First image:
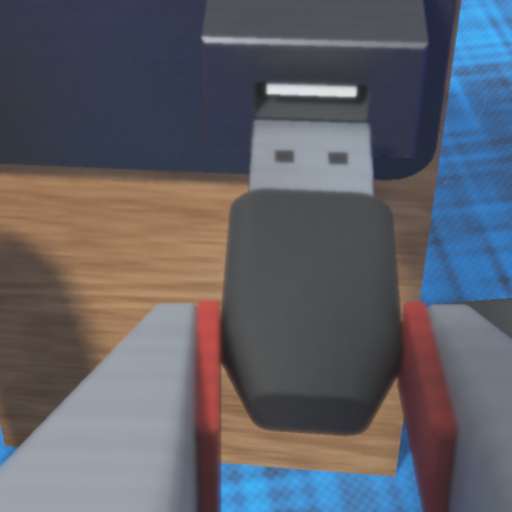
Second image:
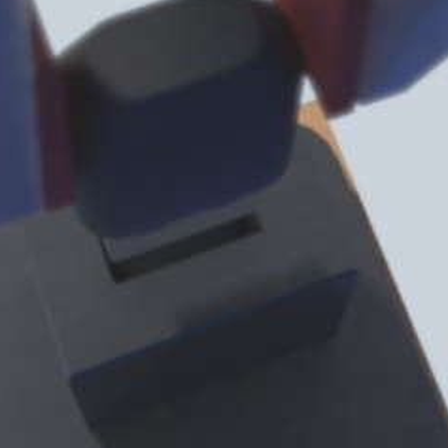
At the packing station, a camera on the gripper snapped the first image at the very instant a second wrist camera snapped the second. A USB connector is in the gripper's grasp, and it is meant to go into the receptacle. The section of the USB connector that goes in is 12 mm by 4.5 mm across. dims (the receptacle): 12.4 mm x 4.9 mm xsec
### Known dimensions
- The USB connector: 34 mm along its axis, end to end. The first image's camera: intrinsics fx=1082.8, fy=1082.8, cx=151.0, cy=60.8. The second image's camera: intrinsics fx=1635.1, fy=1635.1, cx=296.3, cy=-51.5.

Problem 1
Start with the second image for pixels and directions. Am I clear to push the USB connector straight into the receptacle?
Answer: Yes. It's lined up and straight, so slide it straight in.
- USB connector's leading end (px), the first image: (310, 136)
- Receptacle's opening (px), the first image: (310, 101)
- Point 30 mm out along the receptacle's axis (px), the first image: (308, 320)
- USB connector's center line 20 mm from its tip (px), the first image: (310, 283)
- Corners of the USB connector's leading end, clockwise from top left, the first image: (253, 118), (370, 122), (367, 154), (253, 150)
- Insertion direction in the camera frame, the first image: [0.12, -0.61, 0.79]
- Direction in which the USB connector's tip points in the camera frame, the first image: [0.12, -0.61, 0.79]
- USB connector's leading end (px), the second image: (179, 208)
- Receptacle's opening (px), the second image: (180, 227)
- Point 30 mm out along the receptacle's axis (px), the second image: (172, 98)
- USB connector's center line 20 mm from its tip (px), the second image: (176, 121)
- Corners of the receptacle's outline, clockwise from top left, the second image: (93, 226), (244, 171), (266, 229), (114, 286)
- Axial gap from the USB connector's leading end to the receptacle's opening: 5.8 mm
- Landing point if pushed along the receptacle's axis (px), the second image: (180, 228)
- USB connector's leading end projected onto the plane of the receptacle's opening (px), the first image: (310, 101)
